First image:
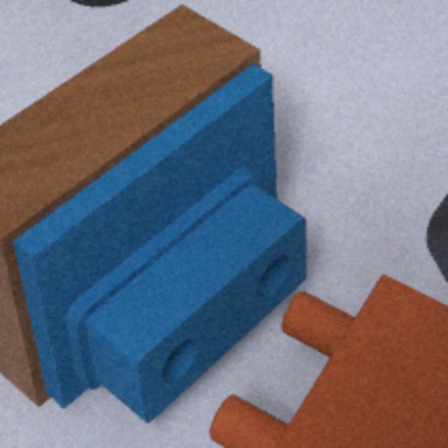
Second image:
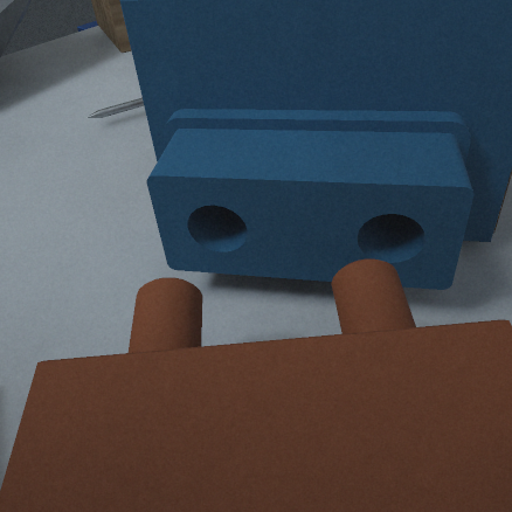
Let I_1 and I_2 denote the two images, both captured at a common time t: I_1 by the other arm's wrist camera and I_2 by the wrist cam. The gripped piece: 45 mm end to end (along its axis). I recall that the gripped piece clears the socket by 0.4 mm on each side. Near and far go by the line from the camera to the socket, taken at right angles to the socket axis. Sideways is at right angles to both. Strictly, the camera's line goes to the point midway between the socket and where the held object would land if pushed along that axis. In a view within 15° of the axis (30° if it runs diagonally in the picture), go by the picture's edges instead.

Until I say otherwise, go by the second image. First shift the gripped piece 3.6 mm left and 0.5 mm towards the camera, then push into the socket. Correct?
Not yet. That move goes the wrong way. Swing the gripped piece's back end 13° left and 4° towards the camera, pivoting on its leading end. Shift the gripped piece 3.6 mm right and 0.5 mm towards the camera. Then push it straight in.
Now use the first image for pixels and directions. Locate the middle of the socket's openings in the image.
(228, 317)
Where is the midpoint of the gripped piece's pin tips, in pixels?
(257, 361)
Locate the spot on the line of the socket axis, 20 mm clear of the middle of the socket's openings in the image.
(306, 375)
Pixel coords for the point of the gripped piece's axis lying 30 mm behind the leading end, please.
(400, 439)
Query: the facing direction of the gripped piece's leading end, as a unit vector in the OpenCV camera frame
[-0.87, -0.36, 0.34]
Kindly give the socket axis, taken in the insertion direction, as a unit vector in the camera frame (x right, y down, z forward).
[-0.74, -0.38, 0.55]
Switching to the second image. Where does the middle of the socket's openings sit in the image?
(301, 234)
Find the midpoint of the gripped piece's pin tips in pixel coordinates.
(266, 286)
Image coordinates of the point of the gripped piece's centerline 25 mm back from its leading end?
(285, 493)
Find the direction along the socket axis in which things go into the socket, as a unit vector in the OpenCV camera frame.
[0.17, -0.60, 0.78]
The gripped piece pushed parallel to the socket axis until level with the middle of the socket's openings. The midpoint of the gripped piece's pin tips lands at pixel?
(277, 232)
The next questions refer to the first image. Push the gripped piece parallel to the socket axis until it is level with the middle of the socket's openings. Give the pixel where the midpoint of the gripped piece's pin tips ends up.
(215, 329)
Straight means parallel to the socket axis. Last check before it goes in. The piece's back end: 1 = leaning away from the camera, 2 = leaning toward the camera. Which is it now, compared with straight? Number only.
1
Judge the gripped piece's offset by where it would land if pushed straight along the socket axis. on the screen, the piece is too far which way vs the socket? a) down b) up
a
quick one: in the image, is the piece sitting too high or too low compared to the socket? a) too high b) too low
b
